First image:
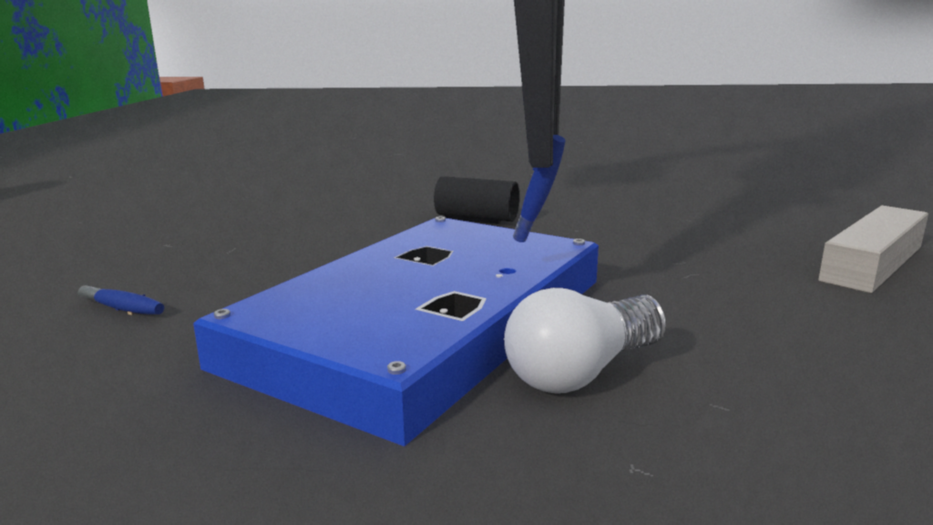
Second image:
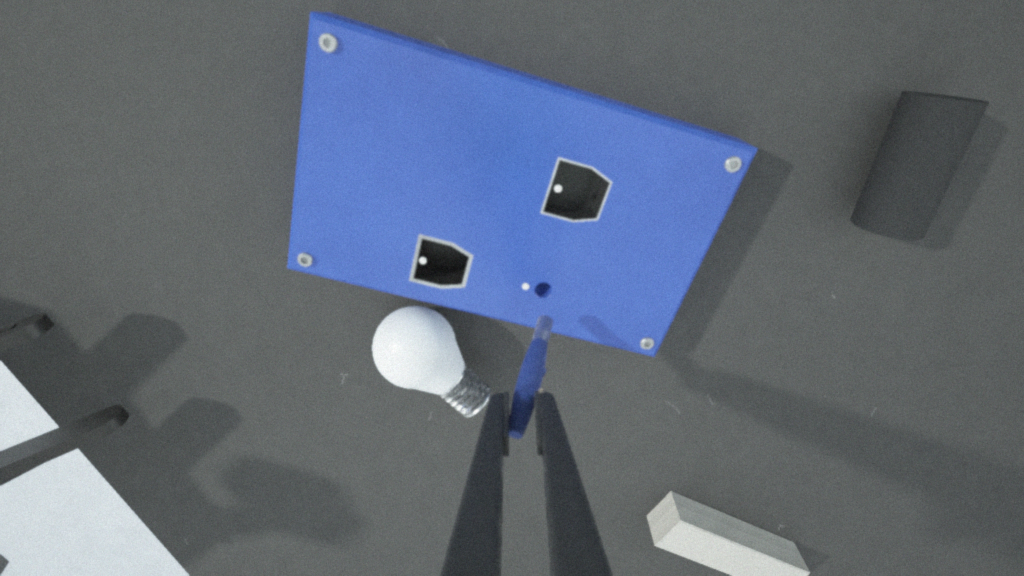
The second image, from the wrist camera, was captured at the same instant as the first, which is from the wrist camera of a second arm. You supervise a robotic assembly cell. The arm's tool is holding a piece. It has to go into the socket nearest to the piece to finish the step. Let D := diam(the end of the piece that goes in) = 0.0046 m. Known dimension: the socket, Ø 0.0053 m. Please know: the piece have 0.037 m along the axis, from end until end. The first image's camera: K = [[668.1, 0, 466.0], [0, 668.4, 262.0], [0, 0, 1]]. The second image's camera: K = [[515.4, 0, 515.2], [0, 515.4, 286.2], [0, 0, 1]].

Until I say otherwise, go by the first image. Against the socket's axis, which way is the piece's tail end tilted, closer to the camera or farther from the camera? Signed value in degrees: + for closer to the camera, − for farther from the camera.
19
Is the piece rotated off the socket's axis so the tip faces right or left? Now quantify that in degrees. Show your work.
Tip at [519, 238]
30 mm back along its center line: [551, 158]
If it were straight, that would be at [521, 143]
The difference has a component of 29.3 px right
At about 3.39 px/mm, that's 29.3 / 3.39 = 8.6 mm
Its tail end leans asin(8.6 / 30) = 17° that way, so its tip points left
Final answer: left, 17°
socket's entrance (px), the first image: [507, 271]
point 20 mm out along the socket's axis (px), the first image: [508, 211]
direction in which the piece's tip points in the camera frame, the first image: [-0.26, 0.74, 0.62]
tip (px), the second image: [545, 319]
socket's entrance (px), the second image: [543, 290]
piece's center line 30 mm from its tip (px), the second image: [521, 410]
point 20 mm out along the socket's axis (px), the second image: [547, 324]
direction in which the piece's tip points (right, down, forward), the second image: [0.24, -0.72, 0.65]
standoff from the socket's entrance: 11.4 mm
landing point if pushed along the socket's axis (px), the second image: [543, 300]
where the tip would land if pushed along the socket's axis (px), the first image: [518, 271]
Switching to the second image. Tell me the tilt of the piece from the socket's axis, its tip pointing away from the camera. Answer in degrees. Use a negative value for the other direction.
-19
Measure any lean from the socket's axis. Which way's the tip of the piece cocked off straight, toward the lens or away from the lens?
Toward
